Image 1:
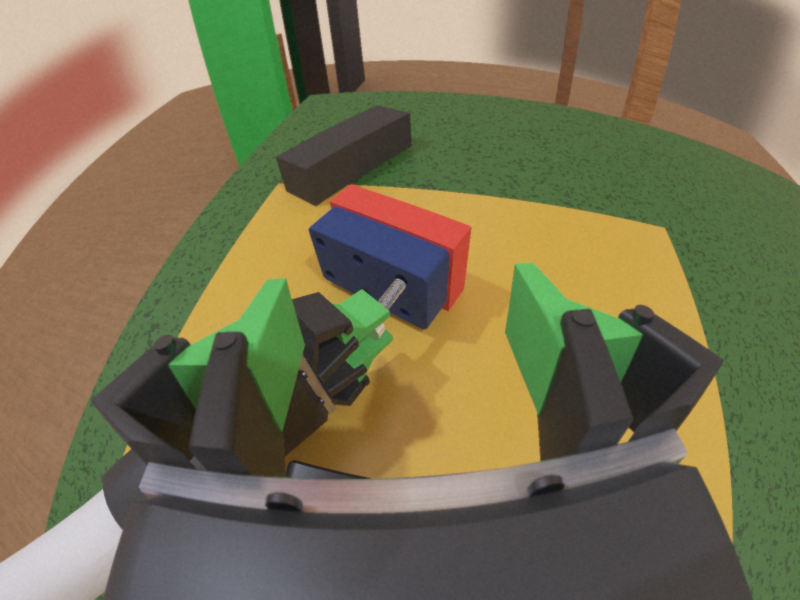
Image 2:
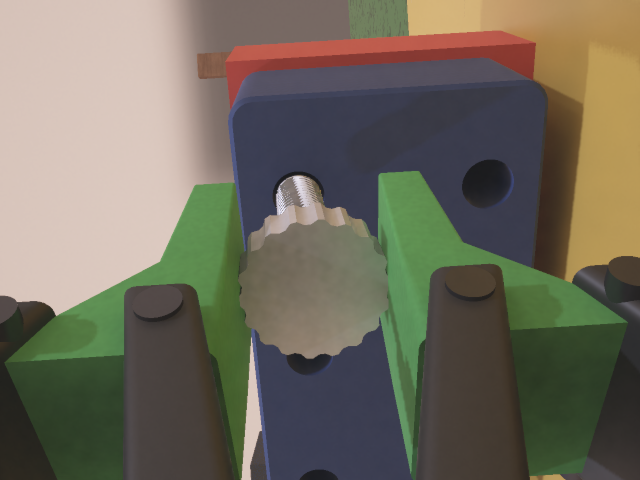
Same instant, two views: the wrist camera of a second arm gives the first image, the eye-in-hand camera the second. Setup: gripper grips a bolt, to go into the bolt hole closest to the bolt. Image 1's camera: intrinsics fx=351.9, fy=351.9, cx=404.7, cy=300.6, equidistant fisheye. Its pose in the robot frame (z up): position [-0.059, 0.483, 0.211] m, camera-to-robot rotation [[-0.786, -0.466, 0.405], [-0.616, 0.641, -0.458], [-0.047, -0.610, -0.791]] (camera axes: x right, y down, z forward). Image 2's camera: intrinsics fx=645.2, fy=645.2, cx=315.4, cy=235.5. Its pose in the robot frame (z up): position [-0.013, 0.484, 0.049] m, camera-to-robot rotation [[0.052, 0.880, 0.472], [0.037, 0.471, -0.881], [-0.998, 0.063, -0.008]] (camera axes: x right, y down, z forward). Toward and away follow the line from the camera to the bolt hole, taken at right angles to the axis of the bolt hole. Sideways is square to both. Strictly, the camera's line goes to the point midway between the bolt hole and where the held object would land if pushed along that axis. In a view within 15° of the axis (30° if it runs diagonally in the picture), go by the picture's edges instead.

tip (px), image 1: (400, 283)
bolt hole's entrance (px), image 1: (401, 280)
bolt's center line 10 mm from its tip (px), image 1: (391, 295)
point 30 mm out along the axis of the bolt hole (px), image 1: (372, 314)
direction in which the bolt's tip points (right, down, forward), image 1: [0.54, -0.71, 0.45]
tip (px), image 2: (298, 195)
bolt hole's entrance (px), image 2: (298, 196)
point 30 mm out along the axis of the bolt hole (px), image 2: (300, 271)
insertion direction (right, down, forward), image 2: [-0.03, -0.40, 0.92]
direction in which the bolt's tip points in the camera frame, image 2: [-0.08, -0.38, 0.92]
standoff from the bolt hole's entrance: 2.4 mm
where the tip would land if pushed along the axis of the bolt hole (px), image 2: (298, 191)
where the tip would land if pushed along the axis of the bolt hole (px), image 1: (402, 280)
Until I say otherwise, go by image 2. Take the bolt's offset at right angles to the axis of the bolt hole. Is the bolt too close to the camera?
Yes.
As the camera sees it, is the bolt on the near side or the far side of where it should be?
the near side
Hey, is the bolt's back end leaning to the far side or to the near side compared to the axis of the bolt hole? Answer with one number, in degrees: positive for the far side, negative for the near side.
-0.6
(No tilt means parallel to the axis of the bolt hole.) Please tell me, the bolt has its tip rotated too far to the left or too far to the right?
Too far to the left.
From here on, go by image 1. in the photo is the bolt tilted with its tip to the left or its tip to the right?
left
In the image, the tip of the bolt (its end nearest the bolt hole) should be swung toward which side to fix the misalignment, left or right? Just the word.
right
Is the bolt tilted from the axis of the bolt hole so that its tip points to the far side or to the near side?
near side
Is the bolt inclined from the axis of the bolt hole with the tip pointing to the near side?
yes
